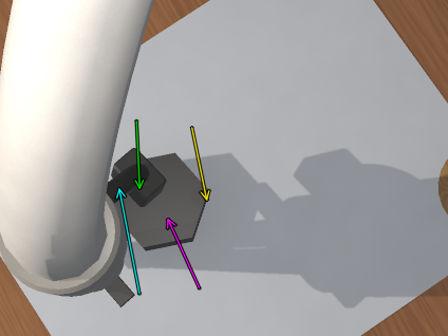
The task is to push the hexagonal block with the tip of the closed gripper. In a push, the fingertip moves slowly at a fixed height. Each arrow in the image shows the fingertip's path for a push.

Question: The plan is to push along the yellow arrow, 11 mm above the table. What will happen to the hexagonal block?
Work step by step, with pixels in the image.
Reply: The push goes from (191, 127) to (206, 199).
In the image, it goes mostly down.
The center of mass is at (160, 202).
The push's line passes right of the center of mass.
Pushing down, right of the center of mass, turns it clockwise.
Answer: It slides, and turns clockwise by about 15° (seen from above).
